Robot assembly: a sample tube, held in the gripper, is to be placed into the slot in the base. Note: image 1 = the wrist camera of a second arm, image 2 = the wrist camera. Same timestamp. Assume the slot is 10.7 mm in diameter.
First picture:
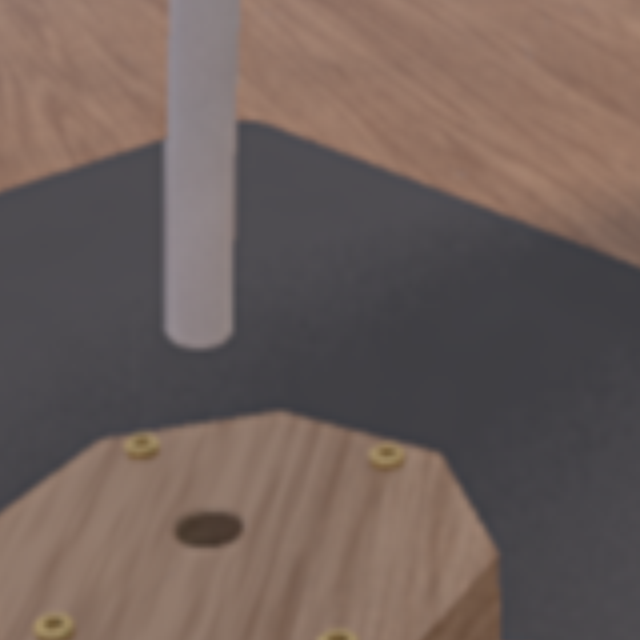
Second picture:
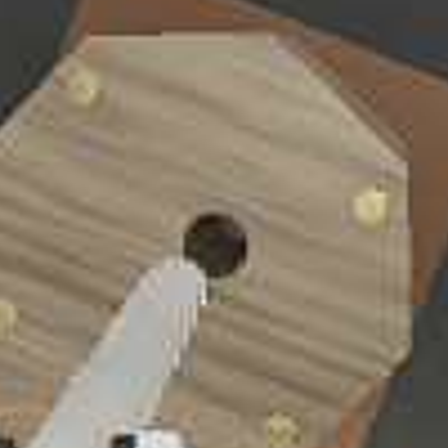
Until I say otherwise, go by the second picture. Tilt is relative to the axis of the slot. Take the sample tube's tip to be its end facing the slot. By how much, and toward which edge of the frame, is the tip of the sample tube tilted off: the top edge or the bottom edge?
5° toward the top edge
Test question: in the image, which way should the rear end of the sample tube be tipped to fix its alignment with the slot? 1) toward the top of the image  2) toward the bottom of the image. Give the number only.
1
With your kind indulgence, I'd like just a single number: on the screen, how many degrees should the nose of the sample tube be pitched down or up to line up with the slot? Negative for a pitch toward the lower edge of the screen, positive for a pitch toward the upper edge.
-5°
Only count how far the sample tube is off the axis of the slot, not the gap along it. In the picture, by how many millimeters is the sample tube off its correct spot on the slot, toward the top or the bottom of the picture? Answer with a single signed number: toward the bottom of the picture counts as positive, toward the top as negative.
+1.1 mm
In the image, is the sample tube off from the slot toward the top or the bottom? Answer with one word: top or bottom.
bottom
